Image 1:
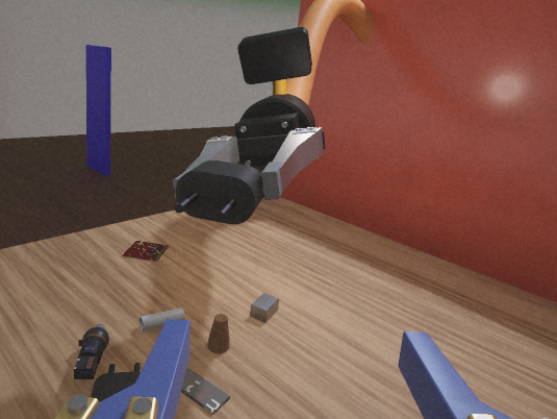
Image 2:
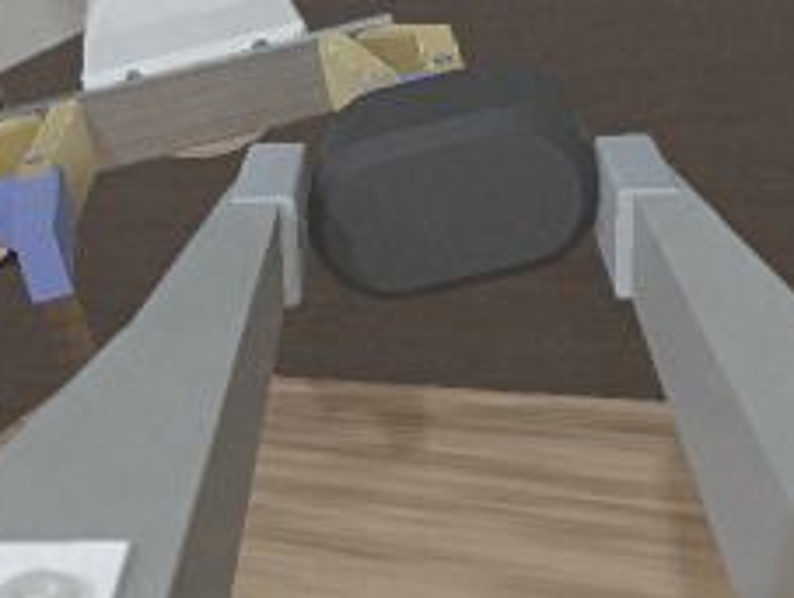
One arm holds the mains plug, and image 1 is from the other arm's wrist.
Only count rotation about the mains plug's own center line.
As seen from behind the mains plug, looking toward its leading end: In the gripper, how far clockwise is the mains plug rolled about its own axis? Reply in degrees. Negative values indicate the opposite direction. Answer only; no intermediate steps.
-14
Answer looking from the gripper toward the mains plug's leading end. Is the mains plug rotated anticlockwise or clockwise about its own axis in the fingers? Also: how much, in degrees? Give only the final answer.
14 degrees anticlockwise
